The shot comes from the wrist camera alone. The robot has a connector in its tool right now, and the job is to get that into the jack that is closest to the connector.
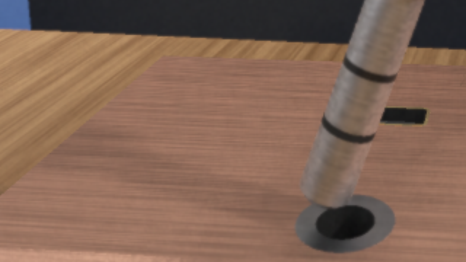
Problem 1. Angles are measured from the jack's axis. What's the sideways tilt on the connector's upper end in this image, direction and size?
Right, 20.2°
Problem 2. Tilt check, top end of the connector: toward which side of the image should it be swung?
Left
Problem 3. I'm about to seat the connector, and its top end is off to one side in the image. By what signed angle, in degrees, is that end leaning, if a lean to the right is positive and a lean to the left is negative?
20.2°
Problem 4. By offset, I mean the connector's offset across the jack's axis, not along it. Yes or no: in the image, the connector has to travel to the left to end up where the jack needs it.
No
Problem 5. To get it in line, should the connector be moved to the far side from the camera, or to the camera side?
To the camera side, 1.0 mm.
